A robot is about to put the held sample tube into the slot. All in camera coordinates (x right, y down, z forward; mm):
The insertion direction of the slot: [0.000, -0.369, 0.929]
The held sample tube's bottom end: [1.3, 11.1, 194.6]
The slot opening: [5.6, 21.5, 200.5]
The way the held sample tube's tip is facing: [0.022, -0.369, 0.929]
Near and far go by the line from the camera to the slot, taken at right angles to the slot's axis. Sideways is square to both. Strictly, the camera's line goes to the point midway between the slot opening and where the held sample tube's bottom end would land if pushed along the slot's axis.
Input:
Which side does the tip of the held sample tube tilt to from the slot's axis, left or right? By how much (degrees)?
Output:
Right, 1°

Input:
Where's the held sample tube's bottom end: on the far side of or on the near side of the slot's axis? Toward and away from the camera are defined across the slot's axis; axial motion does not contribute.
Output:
Near side

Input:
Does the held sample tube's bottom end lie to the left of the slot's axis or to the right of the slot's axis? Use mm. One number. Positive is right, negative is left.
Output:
-3.9
